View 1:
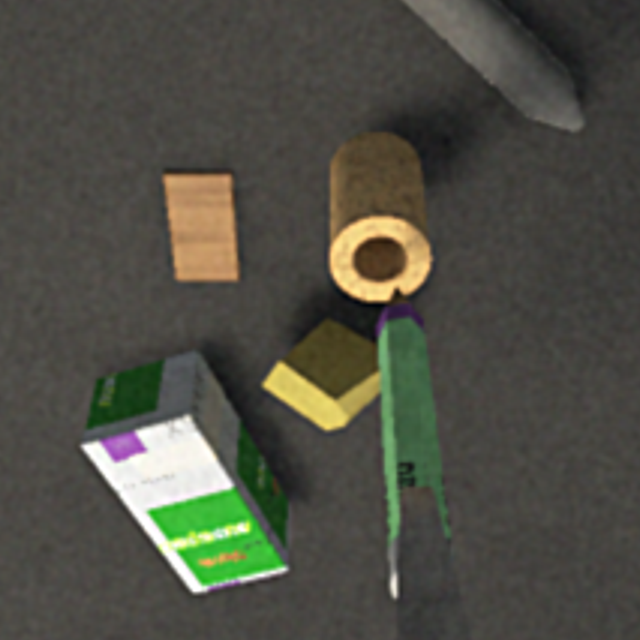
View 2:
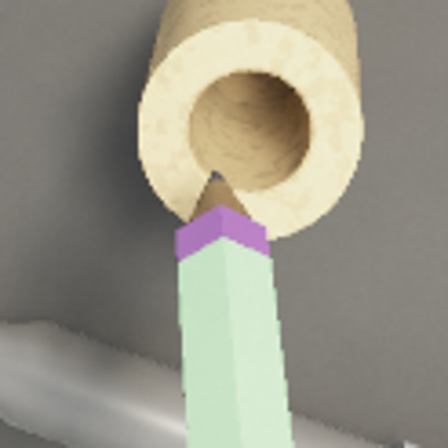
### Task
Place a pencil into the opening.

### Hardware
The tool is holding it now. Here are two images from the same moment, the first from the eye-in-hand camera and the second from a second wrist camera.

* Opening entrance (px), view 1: [380, 260]
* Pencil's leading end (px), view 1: [396, 288]
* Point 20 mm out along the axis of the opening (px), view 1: [383, 311]
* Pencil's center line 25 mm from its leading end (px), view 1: [401, 339]
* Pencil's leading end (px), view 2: [215, 174]
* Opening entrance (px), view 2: [249, 133]
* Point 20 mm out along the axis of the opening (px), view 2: [244, 185]
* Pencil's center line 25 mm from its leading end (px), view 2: [225, 289]
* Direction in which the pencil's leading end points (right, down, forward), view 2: [-0.01, -0.60, 0.80]
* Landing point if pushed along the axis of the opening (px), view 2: [219, 145]
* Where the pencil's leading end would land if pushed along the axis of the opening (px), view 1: [394, 260]

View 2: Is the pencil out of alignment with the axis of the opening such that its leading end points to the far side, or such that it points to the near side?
Near side

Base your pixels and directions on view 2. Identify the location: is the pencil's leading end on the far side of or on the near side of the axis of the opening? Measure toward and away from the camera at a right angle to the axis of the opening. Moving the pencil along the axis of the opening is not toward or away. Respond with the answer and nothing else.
Far side

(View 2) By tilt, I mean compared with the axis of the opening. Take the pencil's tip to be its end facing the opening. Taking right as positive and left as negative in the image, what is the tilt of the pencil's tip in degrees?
-5°
